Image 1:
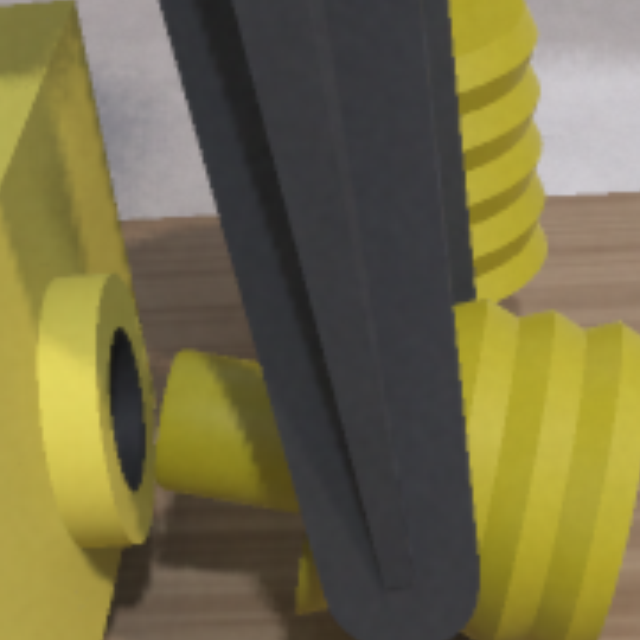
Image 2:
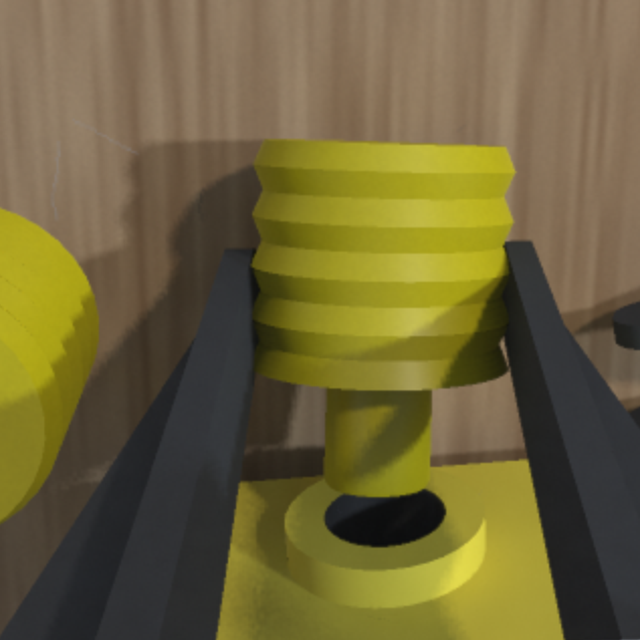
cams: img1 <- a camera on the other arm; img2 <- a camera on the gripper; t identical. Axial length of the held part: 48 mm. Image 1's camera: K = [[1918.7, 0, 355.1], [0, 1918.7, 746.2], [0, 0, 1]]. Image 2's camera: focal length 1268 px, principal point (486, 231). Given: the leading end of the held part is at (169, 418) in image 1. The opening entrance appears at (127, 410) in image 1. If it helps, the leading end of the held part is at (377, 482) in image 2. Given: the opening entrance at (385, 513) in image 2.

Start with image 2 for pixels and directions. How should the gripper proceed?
Tilt the held part's tail end 4° left and 14° towards the camera, pivoting on its tip. Shift the held part 0.9 mm right and 1.9 mm towards the camera. Then slide it straight in.
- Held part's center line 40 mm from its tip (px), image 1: (539, 485)
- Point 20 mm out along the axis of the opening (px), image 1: (315, 396)
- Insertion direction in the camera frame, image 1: [-0.99, 0.05, 0.10]
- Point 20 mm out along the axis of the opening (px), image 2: (378, 385)
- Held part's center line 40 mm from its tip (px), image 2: (384, 202)
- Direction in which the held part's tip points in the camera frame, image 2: [-0.03, 1.00, 0.08]
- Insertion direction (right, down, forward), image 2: [0.02, 0.95, 0.32]
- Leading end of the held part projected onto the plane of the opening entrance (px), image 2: (378, 507)
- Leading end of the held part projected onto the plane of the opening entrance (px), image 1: (132, 421)
